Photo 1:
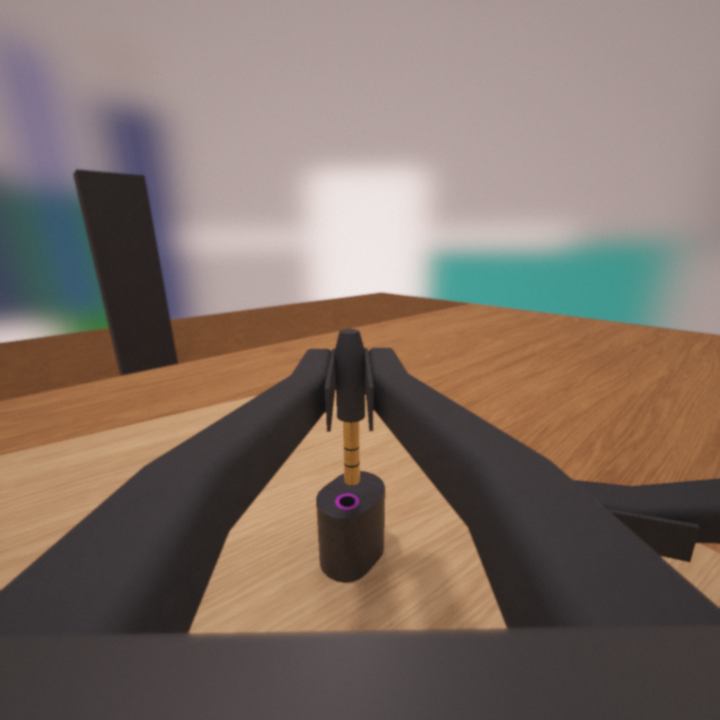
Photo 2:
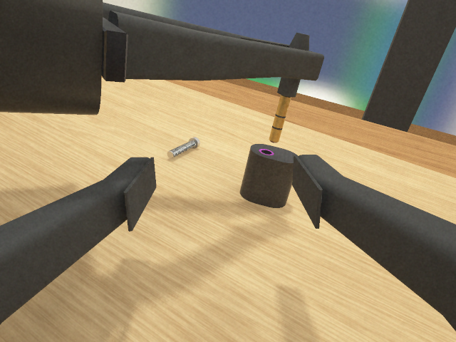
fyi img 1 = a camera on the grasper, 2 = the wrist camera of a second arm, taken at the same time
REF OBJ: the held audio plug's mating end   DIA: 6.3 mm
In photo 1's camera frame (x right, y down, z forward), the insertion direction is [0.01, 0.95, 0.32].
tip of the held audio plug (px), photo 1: (352, 482)
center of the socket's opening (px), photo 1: (347, 501)
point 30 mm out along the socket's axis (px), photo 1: (345, 437)
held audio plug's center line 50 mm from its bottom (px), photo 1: (350, 366)
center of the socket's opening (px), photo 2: (266, 152)
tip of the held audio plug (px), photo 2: (273, 141)
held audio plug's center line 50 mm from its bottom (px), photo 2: (296, 59)
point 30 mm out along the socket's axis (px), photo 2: (278, 106)
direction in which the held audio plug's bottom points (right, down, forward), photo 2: [-0.19, 0.88, 0.43]
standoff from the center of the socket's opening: 8.2 mm
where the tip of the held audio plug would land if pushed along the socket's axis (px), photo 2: (270, 153)
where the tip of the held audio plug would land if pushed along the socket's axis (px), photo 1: (352, 498)

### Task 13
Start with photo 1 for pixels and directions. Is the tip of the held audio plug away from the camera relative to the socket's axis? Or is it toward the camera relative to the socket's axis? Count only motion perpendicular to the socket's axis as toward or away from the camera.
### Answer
away

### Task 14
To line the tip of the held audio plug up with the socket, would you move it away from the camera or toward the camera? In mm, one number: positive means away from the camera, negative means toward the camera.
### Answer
-1.4
